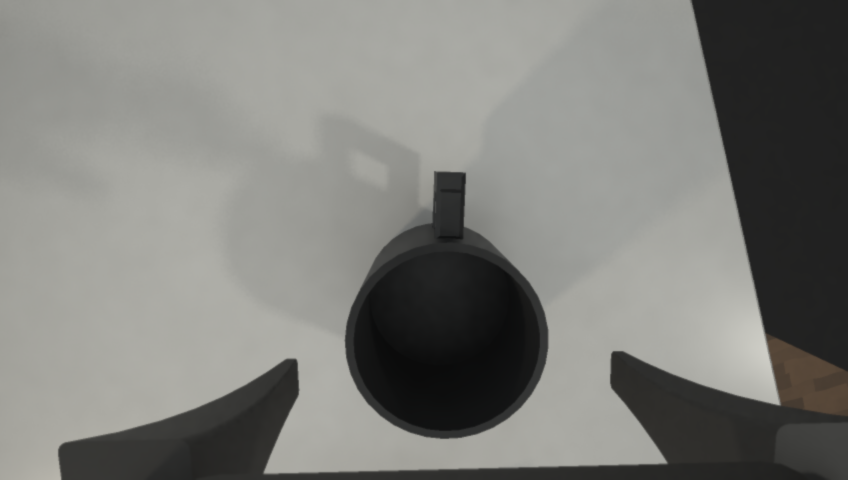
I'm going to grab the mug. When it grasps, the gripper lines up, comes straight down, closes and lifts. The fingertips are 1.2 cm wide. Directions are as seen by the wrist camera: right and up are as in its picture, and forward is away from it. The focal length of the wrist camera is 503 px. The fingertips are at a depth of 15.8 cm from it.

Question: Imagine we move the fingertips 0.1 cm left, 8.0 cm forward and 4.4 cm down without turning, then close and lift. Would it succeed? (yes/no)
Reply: no

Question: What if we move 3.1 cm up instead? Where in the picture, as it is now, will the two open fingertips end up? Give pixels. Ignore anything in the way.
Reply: (298, 276) and (610, 269)

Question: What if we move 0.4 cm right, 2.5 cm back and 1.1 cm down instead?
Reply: (288, 442) and (659, 433)
